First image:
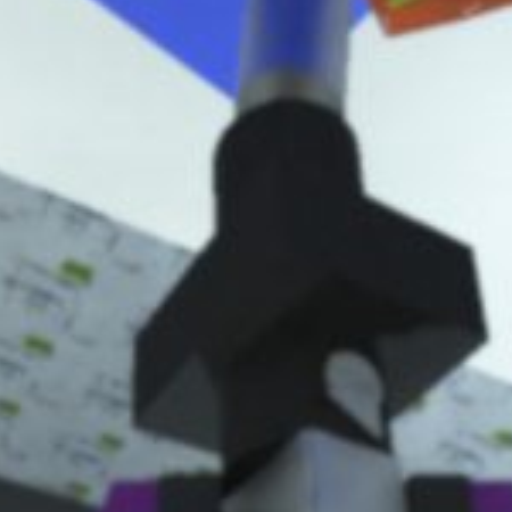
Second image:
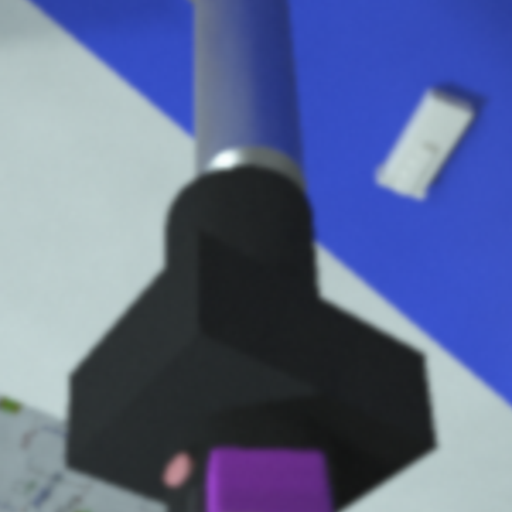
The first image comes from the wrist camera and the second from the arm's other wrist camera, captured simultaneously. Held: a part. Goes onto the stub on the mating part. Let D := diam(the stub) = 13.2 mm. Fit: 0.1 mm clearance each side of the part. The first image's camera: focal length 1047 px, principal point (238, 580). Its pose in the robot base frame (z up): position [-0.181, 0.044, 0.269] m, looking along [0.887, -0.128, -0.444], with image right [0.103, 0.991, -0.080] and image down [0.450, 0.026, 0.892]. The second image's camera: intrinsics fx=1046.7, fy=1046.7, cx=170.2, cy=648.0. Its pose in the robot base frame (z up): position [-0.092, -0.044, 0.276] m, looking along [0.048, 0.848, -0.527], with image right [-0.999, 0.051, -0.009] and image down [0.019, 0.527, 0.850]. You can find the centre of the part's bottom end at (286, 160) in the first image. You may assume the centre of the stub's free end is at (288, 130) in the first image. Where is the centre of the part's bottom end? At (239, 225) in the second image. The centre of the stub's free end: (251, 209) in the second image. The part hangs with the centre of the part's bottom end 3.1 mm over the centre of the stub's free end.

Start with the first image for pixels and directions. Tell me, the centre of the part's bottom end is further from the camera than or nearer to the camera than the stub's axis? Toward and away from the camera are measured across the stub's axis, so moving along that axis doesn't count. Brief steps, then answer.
The first image: leading end at (286, 160), stub at (288, 130)
The second image: leading end at (239, 225), stub at (251, 209)
Let g be the gap along the axis, d the offset away from the first image's camera, and s the offset to the right in the first image
s ≈ 0.0 mm
In the first image it looks 3.2 mm out along the axis: 0.65 g + 0.76 d = 3.2
In the second image it looks -1.5 mm across the axis (right is positive): -0.98 d - 0.19 s = -1.5
Solving: g = 3.1 mm, d = 1.5 mm
Final answer: Further
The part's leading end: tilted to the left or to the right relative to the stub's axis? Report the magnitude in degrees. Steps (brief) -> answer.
Leading end at (286, 160)
30 mm back along its center line: (300, 366)
If it were straight, that would be at (268, 368)
The difference has a component of 31.3 px to the right
At about 9.73 px/mm, that's 31.3 / 9.73 = 3.2 mm
Its rear end leans asin(3.2 / 30) = 6° that way, so its leading end points to the left
Final answer: Left, 6°
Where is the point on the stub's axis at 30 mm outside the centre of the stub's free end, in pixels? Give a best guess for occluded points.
(271, 334)
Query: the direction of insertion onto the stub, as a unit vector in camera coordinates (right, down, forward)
[0.08, -0.89, 0.44]
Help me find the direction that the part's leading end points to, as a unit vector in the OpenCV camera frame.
[-0.03, -0.89, 0.46]
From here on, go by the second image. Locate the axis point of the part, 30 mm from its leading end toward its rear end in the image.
(247, 437)
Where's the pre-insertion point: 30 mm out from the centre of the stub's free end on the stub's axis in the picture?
(261, 393)
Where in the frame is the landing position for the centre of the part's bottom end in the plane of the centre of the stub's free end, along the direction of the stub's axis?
(238, 208)
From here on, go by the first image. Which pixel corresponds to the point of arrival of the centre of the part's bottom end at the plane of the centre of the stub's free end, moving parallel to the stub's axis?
(287, 141)
